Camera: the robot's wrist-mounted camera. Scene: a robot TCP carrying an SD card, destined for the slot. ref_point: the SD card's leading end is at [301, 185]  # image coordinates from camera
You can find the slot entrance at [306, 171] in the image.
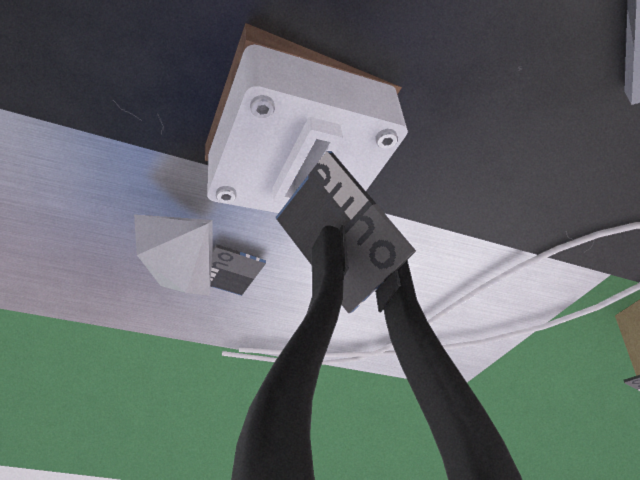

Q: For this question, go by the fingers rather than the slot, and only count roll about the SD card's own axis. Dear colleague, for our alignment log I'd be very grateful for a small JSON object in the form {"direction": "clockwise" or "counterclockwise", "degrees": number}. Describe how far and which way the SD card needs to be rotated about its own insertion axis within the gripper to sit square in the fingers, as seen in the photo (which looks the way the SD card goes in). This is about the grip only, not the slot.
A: {"direction": "counterclockwise", "degrees": 15}
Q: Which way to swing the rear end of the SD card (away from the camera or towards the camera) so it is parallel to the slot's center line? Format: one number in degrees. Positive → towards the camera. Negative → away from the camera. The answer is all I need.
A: +15
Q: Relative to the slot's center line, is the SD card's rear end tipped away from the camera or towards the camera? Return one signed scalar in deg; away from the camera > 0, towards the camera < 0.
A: +15
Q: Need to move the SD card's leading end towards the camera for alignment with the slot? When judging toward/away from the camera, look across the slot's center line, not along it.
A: No
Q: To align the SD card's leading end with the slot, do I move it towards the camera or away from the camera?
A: Away
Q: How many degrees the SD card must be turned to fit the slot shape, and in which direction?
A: 15° counterclockwise
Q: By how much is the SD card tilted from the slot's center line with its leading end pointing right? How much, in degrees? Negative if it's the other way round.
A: -30
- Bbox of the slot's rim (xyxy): [284, 139, 330, 199]
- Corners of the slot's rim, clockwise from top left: [316, 139], [330, 142], [297, 199], [284, 197]
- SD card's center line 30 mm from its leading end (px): [375, 277]
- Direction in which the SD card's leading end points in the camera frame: [-0.59, -0.75, 0.29]
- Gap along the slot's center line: 19.6 mm
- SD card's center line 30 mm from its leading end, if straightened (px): [313, 288]
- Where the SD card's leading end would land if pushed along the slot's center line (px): [296, 131]
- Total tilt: 33°
